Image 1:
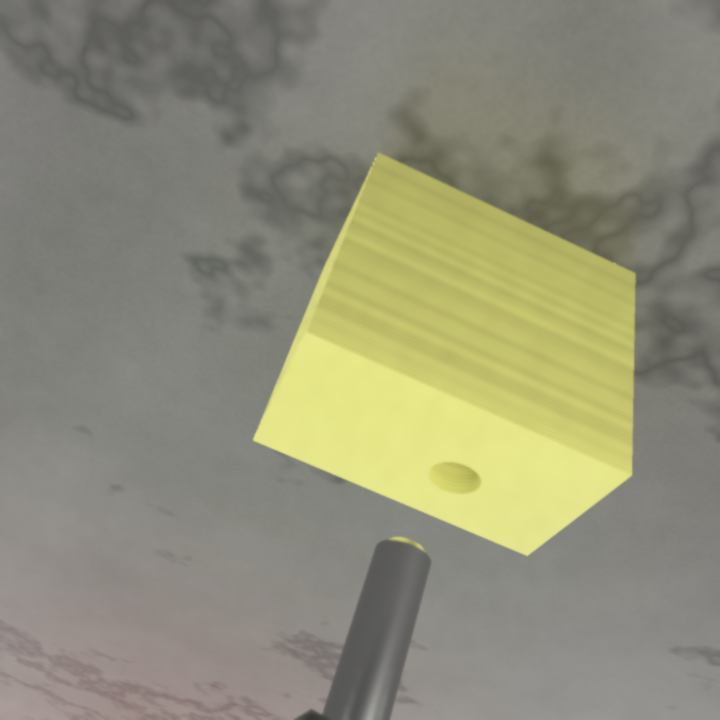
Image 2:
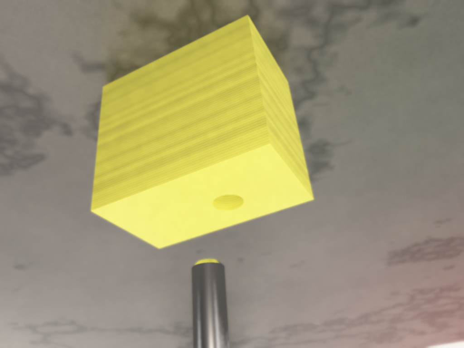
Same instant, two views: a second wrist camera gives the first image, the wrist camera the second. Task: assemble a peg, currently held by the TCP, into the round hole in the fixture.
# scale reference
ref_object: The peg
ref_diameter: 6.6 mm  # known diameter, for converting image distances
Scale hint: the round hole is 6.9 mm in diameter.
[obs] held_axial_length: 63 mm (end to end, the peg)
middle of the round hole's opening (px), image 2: (228,202)
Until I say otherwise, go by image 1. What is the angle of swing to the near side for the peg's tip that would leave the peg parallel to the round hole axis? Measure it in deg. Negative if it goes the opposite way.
-1
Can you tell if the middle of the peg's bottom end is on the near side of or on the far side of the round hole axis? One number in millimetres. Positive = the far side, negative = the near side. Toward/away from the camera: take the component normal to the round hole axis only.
-3.3
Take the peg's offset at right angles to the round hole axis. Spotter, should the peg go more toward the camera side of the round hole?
No
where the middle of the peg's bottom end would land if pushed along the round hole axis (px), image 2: (204,205)
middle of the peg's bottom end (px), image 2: (207,262)
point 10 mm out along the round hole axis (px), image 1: (441,546)
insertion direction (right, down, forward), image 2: [-0.09, -0.83, 0.55]
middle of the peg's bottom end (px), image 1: (405,547)
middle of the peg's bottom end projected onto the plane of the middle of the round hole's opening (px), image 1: (426,456)
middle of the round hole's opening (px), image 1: (454,478)
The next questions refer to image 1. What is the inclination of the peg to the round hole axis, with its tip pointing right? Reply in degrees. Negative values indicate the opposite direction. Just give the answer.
3
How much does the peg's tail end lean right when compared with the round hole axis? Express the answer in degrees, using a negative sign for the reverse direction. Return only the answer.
-3
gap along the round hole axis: 13.1 mm
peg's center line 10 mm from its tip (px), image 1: (381,629)
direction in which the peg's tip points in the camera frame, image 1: [0.29, -0.72, 0.63]
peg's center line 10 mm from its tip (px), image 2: (210,313)
